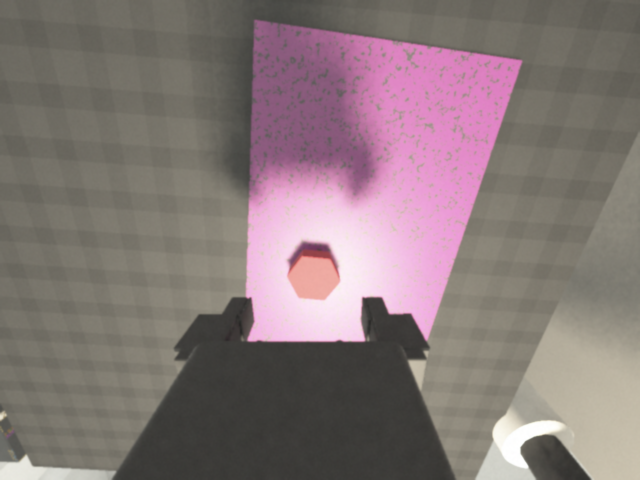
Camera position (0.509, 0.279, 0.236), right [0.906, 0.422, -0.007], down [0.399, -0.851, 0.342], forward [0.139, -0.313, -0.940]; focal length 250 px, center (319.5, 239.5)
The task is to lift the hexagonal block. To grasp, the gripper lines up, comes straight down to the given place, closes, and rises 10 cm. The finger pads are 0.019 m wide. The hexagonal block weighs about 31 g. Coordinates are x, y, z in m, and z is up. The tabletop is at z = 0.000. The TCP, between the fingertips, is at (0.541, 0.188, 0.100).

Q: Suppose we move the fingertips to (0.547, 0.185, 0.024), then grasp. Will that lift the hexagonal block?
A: No.
